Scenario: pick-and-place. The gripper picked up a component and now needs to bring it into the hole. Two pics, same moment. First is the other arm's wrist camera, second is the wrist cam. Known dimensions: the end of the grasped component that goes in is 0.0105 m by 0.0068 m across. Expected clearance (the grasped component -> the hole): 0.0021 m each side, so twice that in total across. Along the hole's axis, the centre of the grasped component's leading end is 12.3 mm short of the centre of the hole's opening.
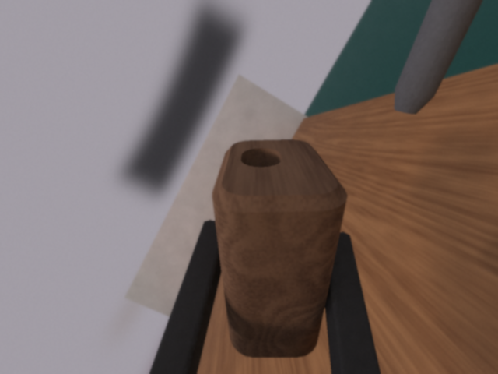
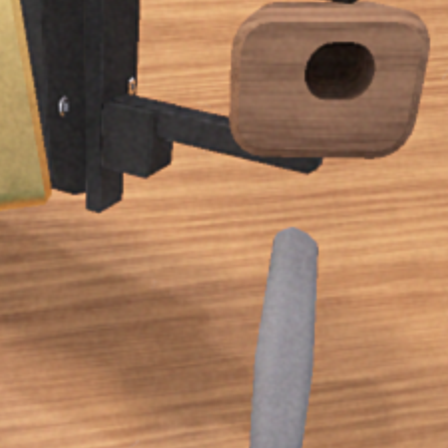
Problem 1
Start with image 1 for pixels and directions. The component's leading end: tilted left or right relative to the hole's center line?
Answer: Left

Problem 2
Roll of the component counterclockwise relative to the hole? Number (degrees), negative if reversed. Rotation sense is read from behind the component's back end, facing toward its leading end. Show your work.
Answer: Across its leading end, its midline runs from x=394, y=109 to x=415, y=113
Matched to the hole, that would run from x=395, y=109 to x=413, y=112
So it's rolled about 24° clockwise
Answer: -24
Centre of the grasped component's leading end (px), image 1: x=404, y=111
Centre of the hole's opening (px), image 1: x=261, y=156
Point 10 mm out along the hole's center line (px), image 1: x=260, y=119
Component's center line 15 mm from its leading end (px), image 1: x=442, y=29
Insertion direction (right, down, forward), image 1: [0.03, 0.88, 0.47]
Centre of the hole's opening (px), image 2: x=339, y=72
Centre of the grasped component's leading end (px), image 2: x=296, y=237
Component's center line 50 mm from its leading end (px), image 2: x=281, y=386
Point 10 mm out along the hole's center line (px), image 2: x=342, y=78
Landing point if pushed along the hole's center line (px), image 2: x=296, y=219
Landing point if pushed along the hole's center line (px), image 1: x=390, y=162
